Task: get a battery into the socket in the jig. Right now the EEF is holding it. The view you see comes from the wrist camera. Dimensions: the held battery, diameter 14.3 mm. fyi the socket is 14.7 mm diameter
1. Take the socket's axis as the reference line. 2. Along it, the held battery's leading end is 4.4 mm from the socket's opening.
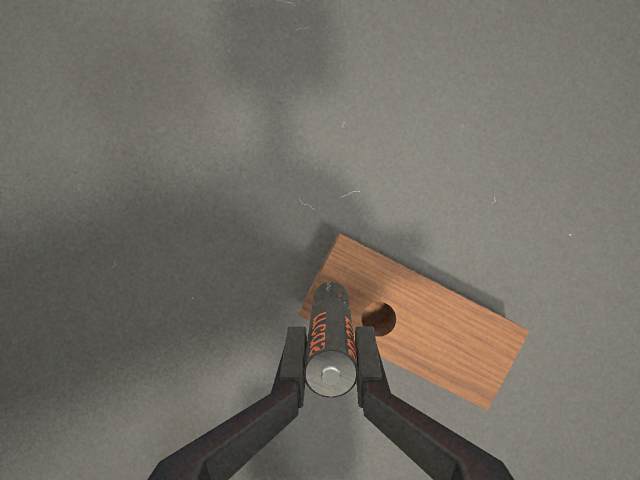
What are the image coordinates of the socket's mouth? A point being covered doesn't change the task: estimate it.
(378,319)
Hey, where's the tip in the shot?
(330,298)
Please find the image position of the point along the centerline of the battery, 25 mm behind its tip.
(330,327)
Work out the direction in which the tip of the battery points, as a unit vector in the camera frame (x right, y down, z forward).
[0.00, -0.18, 0.98]
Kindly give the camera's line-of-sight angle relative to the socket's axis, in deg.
19
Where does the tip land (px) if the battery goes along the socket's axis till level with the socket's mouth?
(330,295)
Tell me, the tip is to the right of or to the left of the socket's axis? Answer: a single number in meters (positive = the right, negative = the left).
-0.0163
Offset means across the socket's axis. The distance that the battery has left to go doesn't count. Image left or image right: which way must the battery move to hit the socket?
Image right
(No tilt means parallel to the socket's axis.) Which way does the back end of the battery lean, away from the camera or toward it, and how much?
Away from the camera, 8 degrees.
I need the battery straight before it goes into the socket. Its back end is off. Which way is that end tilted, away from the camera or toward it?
Away from the camera.
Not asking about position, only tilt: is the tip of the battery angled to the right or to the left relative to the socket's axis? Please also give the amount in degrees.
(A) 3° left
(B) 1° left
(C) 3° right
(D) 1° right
C
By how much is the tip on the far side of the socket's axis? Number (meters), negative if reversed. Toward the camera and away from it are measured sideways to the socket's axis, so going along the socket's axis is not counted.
-0.0156
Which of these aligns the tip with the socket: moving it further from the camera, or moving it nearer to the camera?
further
